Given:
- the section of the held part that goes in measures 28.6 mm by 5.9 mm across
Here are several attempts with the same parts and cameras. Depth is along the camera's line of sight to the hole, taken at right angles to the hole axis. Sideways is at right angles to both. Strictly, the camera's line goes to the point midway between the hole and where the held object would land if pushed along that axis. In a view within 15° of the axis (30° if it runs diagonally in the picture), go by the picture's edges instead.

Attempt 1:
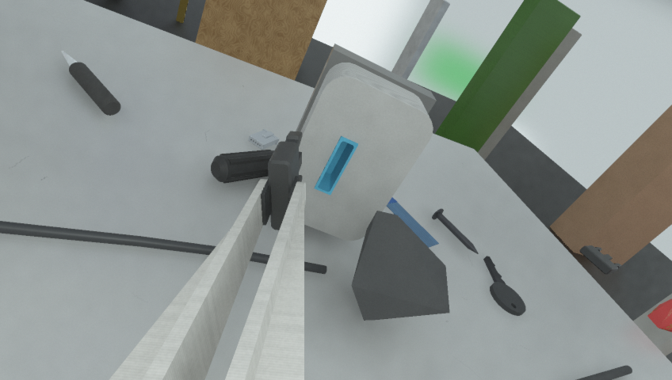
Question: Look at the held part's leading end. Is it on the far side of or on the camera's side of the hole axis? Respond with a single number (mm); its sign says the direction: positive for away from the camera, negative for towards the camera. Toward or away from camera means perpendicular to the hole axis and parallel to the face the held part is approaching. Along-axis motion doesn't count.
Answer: -3.8
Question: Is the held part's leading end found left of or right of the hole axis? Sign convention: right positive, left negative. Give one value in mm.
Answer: -19.9
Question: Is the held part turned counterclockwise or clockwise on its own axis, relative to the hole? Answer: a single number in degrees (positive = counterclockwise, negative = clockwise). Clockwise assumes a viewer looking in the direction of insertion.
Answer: 23
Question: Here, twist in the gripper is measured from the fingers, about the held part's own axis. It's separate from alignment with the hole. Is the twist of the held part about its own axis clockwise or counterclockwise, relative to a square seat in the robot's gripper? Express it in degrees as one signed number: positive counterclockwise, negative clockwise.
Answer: 0
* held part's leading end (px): [296, 156]

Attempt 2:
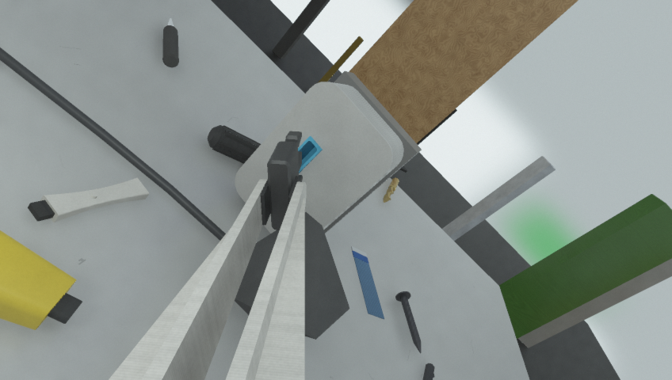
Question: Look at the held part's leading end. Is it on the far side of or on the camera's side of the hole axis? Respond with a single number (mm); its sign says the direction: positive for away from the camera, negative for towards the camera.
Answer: -7.1
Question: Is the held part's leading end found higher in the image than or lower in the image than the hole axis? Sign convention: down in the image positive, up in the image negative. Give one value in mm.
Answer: -3.4
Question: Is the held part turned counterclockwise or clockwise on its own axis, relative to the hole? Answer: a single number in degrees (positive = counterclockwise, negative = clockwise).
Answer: 40
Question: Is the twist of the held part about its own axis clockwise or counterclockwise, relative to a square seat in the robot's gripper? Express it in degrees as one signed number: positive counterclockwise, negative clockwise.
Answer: 1
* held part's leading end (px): [296, 156]

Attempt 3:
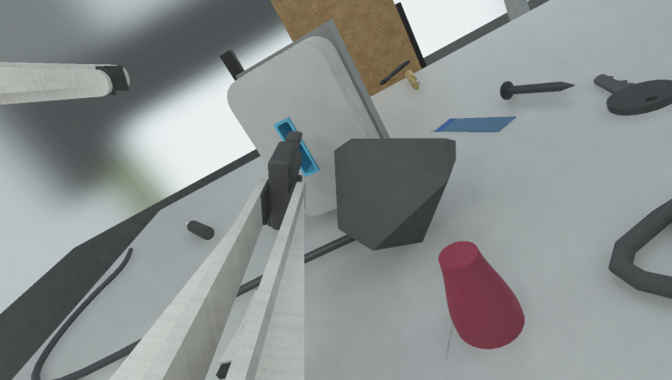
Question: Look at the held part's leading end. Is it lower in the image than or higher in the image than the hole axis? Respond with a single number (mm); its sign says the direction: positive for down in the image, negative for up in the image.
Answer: -1.5
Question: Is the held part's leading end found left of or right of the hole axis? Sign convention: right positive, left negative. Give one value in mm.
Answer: 3.1
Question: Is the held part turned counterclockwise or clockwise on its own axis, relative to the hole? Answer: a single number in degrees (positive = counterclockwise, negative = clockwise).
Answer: -31
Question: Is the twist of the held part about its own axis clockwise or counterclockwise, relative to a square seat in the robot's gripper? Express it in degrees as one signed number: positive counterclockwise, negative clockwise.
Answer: 0
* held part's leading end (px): [296, 156]

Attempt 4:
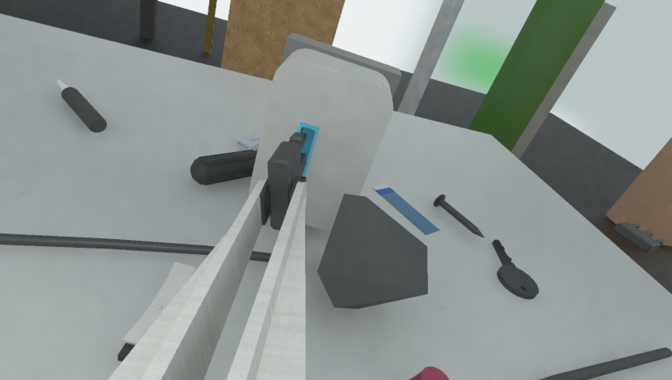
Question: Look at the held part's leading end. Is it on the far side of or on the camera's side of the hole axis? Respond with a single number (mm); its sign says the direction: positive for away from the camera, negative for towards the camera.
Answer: 0.4
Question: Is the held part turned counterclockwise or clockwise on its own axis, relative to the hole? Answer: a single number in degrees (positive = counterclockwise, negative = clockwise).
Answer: 15
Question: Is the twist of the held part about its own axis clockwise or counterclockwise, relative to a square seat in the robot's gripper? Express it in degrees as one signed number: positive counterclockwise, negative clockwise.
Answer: 0
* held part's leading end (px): [300, 157]

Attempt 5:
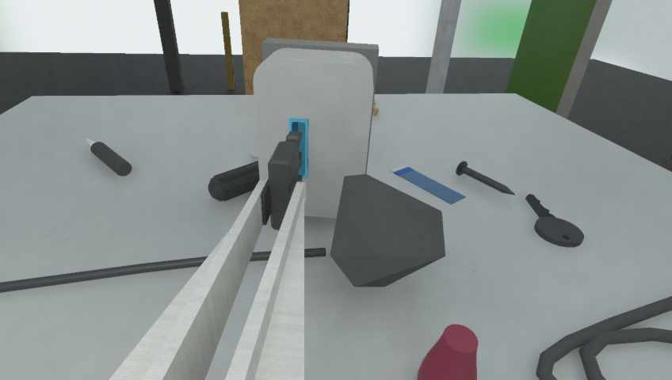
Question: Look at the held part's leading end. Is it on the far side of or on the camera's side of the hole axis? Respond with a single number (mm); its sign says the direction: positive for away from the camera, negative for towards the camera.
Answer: 0.0
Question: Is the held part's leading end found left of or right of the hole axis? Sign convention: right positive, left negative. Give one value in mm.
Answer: 0.0
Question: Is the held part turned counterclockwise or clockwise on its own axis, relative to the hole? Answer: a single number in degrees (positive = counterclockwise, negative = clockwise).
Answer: 0
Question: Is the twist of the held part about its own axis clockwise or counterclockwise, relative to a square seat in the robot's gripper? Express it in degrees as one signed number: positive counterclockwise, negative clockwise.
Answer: 0
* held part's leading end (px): [296, 156]

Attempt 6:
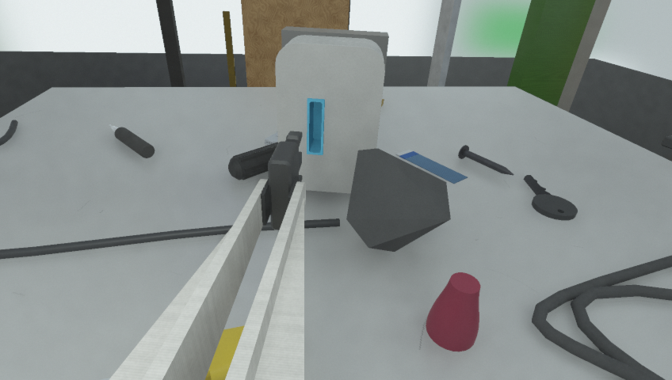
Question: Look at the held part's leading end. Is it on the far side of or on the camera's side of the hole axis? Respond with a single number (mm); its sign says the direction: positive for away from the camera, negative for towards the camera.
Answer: 4.9
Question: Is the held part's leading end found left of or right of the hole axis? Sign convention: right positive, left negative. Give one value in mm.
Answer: -4.4
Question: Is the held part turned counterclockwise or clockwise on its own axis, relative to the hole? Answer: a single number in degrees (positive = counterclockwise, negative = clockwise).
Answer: 0
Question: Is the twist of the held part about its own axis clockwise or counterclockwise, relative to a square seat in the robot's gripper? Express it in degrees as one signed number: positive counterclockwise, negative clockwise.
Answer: 0
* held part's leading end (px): [296, 156]

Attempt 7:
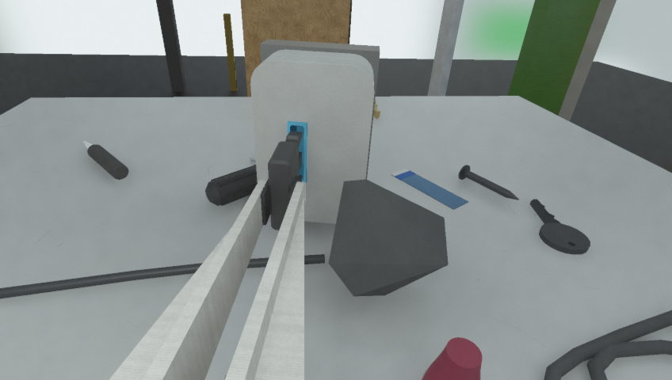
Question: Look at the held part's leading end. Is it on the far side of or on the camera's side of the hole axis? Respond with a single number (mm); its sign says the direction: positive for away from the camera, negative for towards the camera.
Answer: 0.3
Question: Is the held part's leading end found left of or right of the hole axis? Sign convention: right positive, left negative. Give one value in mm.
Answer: -0.1
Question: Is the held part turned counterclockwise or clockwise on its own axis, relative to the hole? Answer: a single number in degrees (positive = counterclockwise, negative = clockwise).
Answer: 0
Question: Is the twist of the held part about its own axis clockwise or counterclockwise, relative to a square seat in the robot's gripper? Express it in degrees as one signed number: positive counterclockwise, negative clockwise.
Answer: 0
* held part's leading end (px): [296, 156]
